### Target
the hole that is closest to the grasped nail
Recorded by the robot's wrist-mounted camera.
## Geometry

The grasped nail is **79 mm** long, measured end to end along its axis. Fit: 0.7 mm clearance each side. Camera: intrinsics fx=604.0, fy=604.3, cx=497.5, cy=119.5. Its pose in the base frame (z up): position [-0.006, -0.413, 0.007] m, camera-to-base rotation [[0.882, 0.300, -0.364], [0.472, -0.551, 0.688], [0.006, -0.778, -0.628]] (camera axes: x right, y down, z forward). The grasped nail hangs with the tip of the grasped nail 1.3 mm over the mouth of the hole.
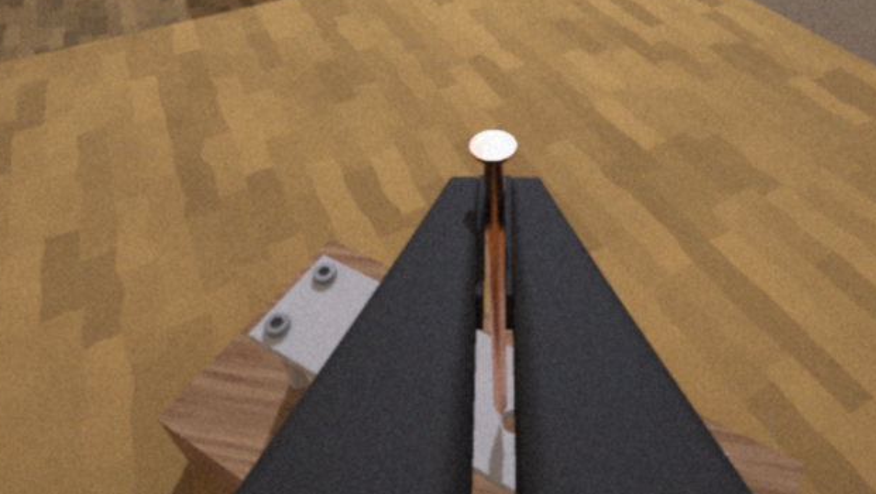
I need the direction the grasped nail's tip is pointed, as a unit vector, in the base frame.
[0.04, -0.02, -1.00]

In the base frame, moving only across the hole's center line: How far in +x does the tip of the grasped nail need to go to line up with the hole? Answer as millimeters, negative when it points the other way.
2.9

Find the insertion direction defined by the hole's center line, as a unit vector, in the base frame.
[0.00, 0.00, -1.00]

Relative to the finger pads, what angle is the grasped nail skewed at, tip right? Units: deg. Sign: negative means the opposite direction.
1

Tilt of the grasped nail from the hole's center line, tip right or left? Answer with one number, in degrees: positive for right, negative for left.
1

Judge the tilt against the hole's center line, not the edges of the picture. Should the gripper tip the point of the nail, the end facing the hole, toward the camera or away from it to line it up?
Away from it

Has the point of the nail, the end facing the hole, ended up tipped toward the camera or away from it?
Toward the camera
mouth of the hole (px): (512, 422)
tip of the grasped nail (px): (500, 414)
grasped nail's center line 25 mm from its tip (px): (499, 352)
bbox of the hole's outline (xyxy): [502, 412, 522, 432]
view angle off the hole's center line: 25°
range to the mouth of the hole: 15.4 cm
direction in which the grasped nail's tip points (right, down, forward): [0.02, 0.80, 0.60]
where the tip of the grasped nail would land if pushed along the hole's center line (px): (500, 417)
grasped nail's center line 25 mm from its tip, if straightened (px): (501, 356)
